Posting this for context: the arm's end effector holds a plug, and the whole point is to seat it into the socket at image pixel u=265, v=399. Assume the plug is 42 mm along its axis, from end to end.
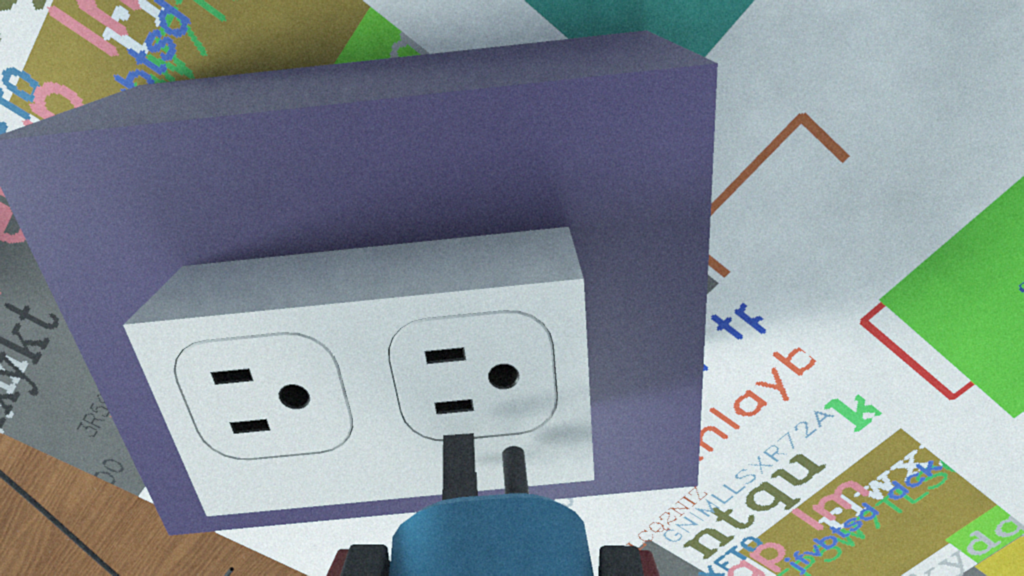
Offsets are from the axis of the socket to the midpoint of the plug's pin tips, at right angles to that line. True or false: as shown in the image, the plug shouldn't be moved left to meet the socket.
False
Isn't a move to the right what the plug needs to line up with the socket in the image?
No
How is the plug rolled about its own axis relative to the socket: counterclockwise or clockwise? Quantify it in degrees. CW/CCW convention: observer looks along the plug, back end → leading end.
clockwise, 4 degrees
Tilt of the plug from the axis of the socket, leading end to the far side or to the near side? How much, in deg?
near side, 9 degrees
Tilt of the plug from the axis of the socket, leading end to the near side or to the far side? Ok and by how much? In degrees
near side, 9 degrees
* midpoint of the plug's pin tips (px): [485, 453]
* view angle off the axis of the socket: 41 degrees
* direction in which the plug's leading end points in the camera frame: [-0.08, -0.60, 0.79]
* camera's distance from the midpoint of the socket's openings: 14.2 cm
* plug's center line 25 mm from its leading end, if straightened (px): [483, 551]
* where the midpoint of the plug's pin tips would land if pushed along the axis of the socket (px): [485, 441]
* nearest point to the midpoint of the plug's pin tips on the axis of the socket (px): [260, 410]
